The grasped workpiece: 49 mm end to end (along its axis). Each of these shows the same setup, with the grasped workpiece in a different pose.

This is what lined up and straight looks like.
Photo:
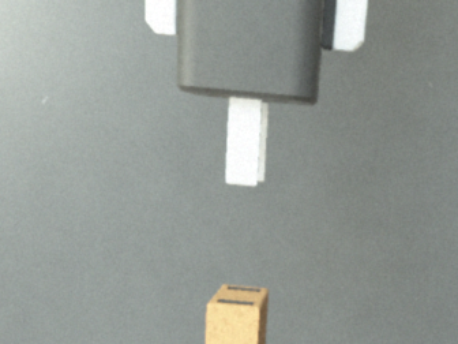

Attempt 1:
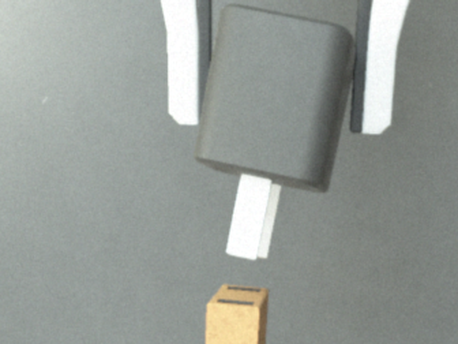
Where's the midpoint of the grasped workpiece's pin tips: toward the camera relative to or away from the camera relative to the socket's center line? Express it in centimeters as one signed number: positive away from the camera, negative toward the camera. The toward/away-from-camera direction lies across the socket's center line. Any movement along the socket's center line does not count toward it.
-0.1

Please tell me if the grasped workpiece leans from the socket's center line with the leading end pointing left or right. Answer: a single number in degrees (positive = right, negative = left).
-8

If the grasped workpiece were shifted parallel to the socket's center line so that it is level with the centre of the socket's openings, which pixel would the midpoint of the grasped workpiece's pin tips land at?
[245, 296]

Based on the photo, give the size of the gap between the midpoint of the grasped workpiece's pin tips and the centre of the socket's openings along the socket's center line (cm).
0.9 cm

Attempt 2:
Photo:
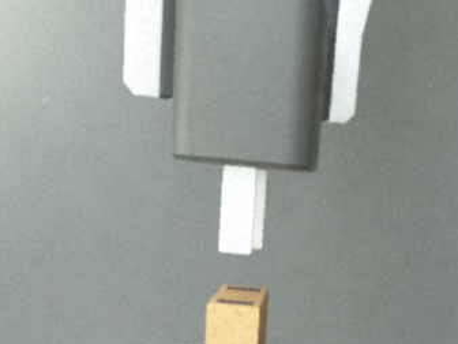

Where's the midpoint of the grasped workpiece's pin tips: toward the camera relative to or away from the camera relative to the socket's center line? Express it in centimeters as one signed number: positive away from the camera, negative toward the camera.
-0.8

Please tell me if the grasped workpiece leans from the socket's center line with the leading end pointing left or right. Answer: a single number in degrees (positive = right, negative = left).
-1

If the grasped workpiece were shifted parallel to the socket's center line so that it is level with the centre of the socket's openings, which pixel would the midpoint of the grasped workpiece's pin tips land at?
[239, 304]

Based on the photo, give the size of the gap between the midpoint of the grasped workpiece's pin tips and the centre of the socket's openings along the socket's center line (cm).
1.2 cm

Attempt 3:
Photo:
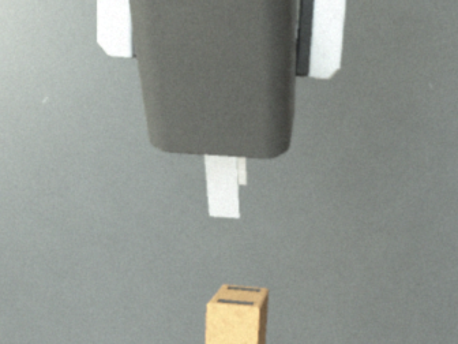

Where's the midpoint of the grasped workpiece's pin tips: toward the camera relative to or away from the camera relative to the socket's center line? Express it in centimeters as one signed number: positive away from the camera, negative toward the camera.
0.4

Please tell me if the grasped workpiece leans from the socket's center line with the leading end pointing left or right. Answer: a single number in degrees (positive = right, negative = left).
5

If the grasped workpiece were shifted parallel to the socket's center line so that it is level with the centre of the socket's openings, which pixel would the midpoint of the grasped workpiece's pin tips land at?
[224, 290]

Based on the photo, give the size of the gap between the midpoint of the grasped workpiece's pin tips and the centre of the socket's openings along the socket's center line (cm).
2.1 cm

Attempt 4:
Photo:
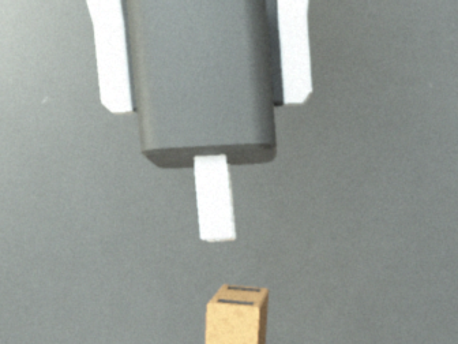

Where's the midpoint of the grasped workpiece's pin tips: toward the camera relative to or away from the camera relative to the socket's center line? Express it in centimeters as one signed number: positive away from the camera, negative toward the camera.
-0.2

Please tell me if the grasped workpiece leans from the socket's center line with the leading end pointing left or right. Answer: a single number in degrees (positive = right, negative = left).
7

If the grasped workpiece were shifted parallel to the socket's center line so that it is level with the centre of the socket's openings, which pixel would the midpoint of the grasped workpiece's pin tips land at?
[217, 296]

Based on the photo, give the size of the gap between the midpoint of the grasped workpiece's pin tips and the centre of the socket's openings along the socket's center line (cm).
1.3 cm

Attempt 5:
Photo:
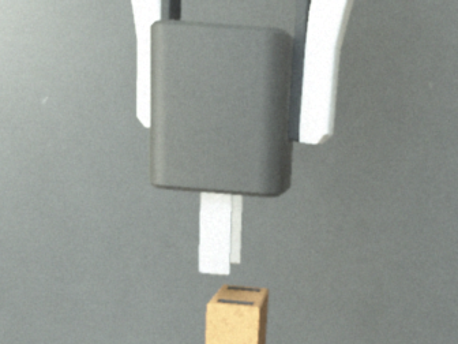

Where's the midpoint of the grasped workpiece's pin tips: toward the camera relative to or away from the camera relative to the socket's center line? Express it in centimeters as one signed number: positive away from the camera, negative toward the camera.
0.0

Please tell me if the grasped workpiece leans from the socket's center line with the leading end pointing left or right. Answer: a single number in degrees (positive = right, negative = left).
1

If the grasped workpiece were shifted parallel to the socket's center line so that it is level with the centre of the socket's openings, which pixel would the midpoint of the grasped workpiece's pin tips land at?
[219, 294]

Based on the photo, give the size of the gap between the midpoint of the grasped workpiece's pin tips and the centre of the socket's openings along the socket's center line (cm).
0.6 cm

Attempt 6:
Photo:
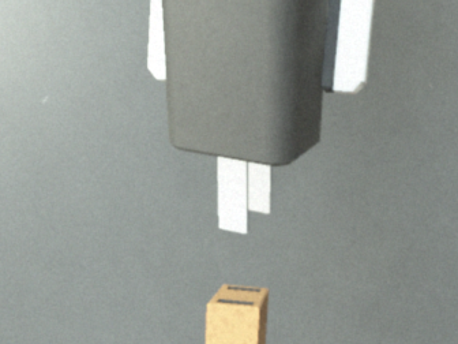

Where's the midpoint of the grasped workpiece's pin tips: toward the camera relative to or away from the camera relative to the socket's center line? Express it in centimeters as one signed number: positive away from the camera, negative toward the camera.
0.4

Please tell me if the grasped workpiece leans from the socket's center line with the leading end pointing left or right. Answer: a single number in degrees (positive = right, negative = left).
3

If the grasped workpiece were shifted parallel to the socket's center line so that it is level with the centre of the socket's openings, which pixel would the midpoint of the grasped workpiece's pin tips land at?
[242, 291]

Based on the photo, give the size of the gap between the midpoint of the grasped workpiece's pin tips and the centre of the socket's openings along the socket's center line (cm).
1.7 cm
